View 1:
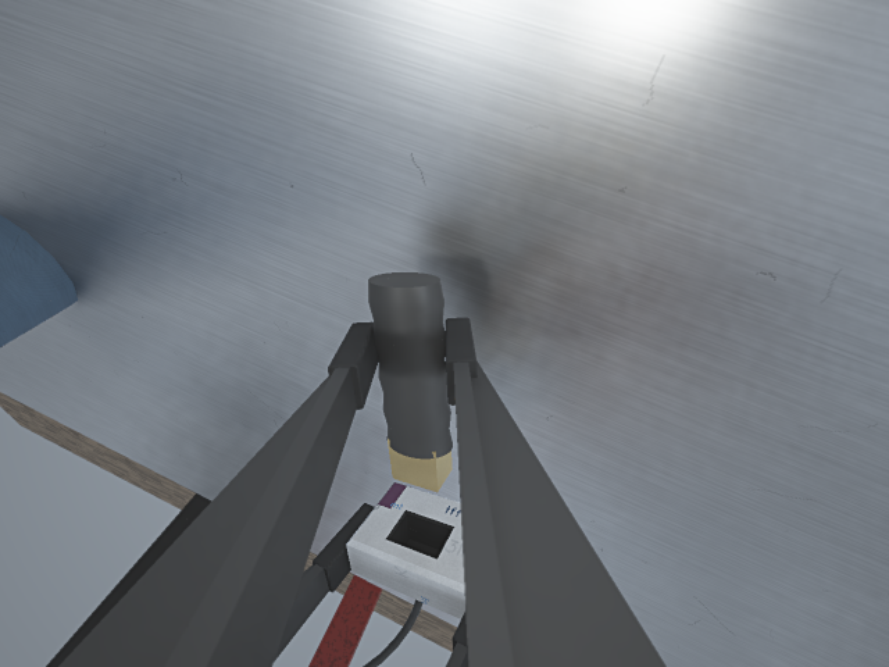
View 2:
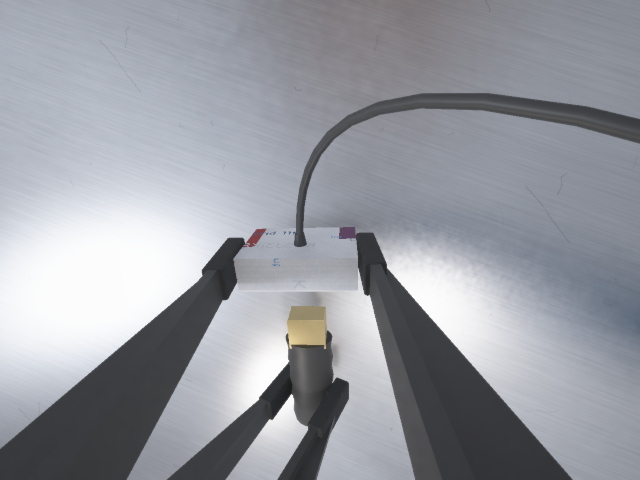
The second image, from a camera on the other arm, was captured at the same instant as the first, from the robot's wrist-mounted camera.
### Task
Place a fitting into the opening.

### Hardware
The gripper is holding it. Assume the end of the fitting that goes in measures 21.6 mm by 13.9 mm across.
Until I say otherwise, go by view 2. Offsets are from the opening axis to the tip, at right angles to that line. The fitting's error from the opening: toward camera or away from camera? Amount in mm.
Away from camera, 6 mm.

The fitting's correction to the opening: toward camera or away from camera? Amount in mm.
Toward camera, 6 mm.

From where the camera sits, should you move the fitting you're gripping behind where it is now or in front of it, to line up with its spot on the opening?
In front
